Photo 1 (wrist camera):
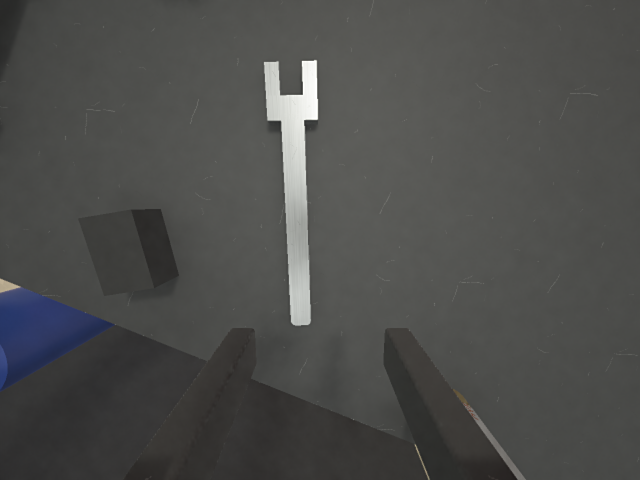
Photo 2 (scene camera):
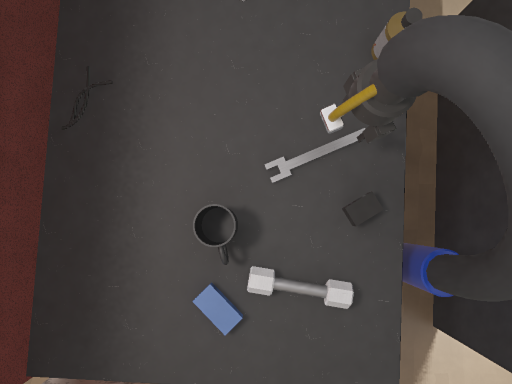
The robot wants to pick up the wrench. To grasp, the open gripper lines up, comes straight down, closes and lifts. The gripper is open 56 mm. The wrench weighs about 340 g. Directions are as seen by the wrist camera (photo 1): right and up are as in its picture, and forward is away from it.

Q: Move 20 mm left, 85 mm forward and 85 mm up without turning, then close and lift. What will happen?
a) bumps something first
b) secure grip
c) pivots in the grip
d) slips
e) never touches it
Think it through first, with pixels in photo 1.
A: Open fingertips: (262, 194) and (329, 194)
Their height above the table: 5 mm
Way in: clear.
The fingers overlap it by 5 mm from their tips.
Width at the pads: 17 mm
Once gripped, the pads press on it head-on.
Weight: about 340 g
Center of mass: (296, 193), 1 mm horizontally from the middle of where it's gripped
The pads can hold that.
Answer: b
